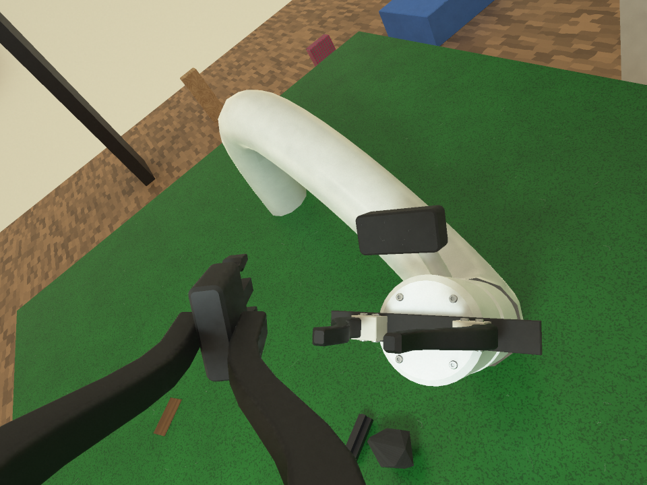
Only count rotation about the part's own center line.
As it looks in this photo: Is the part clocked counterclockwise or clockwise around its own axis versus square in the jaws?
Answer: Counterclockwise
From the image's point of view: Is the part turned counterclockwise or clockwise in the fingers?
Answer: Counterclockwise
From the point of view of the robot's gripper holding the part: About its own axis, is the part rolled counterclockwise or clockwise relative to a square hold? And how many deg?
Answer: Counterclockwise, 7°
